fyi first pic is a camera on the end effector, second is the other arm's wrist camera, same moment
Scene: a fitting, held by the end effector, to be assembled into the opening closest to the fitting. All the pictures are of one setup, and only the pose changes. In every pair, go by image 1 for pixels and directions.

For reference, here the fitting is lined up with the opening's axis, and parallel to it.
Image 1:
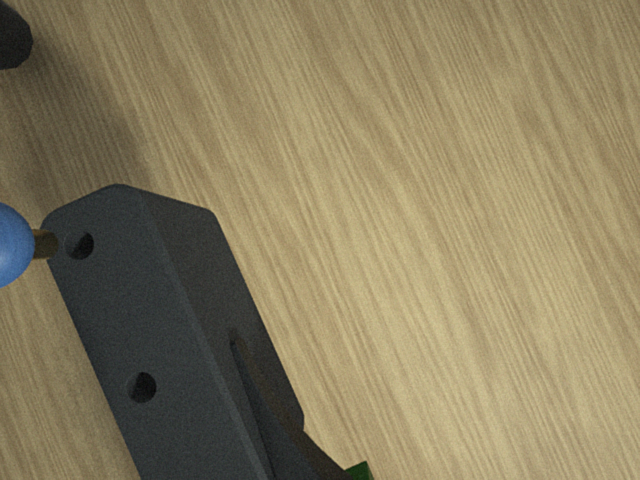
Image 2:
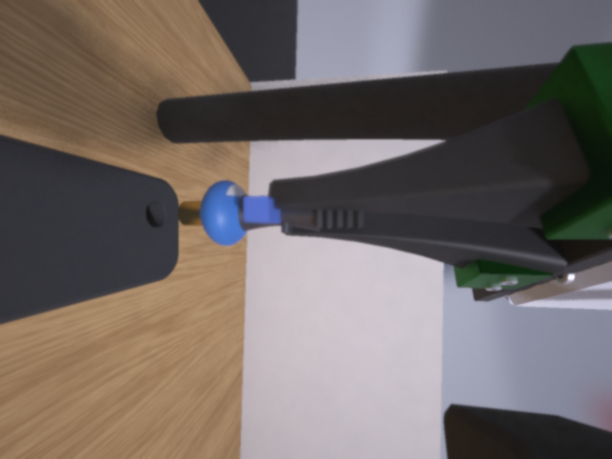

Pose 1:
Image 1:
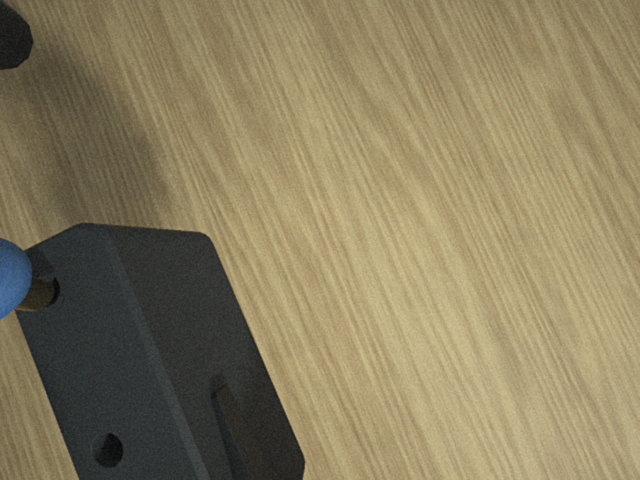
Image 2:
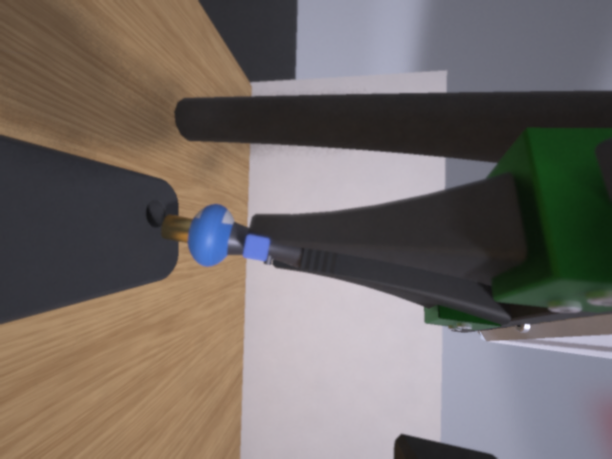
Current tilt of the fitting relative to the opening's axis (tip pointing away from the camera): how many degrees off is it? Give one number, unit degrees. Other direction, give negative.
6.6

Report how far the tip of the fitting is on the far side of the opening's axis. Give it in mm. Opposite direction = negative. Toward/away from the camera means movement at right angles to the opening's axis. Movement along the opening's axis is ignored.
-4.0

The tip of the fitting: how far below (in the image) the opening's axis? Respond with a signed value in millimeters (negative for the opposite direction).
1.0
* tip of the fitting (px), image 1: (39, 295)
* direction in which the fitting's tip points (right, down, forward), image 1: [0.04, 0.36, 0.93]
